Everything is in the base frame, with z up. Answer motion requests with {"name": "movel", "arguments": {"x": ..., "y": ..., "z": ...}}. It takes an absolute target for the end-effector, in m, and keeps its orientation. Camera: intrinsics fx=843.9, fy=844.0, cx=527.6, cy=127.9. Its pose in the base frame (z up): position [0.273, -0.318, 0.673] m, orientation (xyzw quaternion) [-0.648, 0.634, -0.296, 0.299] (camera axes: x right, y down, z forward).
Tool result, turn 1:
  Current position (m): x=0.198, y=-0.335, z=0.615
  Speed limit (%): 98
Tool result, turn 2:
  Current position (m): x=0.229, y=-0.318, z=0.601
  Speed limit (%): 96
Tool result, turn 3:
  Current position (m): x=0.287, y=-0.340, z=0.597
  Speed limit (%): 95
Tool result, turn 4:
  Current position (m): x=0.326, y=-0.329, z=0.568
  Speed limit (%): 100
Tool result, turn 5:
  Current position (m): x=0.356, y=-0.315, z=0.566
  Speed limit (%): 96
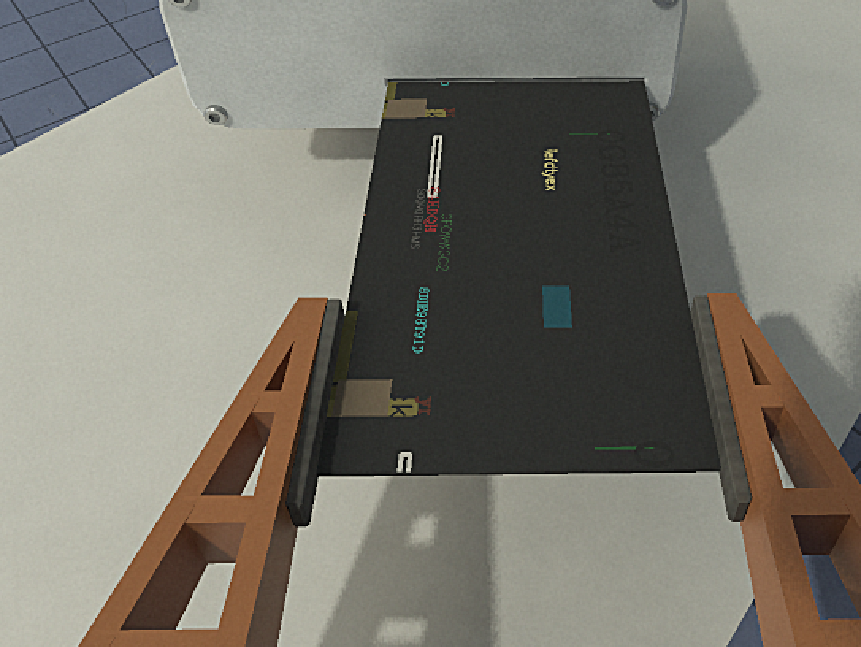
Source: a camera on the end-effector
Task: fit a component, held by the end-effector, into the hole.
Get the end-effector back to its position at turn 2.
{"name": "movel", "arguments": {"x": 0.229, "y": -0.318, "z": 0.601}}
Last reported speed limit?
96%
